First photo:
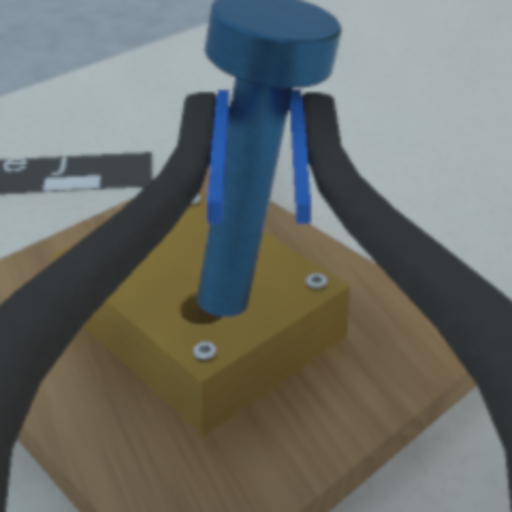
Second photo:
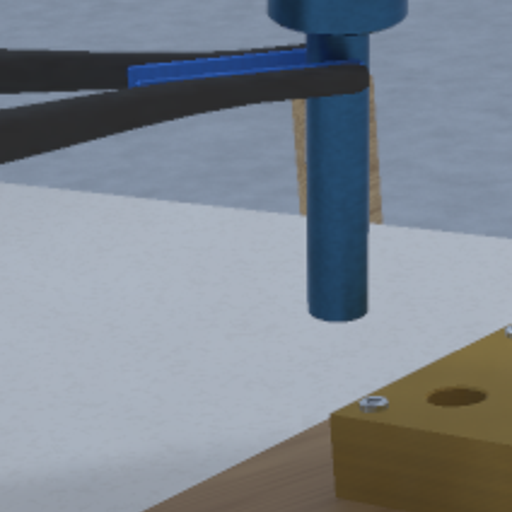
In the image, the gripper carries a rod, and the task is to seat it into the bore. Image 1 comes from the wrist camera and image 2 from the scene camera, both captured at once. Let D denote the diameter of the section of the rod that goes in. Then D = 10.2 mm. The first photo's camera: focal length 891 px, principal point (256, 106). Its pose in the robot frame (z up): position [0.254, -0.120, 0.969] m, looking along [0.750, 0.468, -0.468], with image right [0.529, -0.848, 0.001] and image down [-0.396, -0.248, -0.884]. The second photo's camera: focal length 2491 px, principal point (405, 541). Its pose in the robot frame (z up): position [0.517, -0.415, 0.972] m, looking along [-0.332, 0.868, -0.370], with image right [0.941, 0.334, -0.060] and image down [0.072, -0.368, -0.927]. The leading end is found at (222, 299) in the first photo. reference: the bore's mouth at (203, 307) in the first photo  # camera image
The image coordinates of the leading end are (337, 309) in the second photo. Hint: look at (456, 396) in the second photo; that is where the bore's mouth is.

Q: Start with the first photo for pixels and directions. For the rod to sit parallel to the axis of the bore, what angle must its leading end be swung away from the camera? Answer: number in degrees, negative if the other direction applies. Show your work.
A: If it were straight, the rod would be seen about 50° from end-on
It's seen about 52° from end-on
Its tail end leans 52 - 50 = 2° away from the camera, so its leading end points toward the camera
Answer: 2

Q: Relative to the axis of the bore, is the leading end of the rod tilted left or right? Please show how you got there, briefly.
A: Leading end at (222, 299)
50 mm back along its center line: (267, 66)
If it were straight, that would be at (217, 66)
The difference has a component of 50.0 px right
At about 5.9 px/mm, that's 50.0 / 5.9 = 8.5 mm
Its tail end leans asin(8.5 / 50) = 10° that way, so its leading end points left
Answer: Left

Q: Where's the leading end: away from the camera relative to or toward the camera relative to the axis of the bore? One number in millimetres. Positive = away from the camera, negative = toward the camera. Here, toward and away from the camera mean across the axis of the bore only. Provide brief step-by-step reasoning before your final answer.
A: The first photo: leading end at (222, 299), bore at (203, 307)
The second photo: leading end at (337, 309), bore at (456, 396)
Let g be the gap along the axis, d the offset away from the first photo's camera, and s the offset to the right in the first photo
s ≈ 4.1 mm
In the first photo it looks 1.3 mm out along the axis: 0.76 g + 0.65 d - 0.01 s = 1.3
In the second photo it looks -19.0 mm across the axis (right is positive): 0.96 d + 0.28 s = -19.0
Solving: g = 19.7 mm, d = -21.0 mm
Answer: -21.0
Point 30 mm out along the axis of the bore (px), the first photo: (199, 195)
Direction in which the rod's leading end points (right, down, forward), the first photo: [-0.17, 0.89, 0.43]
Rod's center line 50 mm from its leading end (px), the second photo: (337, 19)
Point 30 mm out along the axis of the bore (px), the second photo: (447, 227)
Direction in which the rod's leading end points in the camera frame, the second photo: [-0.01, 0.86, 0.51]
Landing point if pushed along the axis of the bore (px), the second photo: (346, 420)
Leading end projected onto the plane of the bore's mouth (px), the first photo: (224, 374)
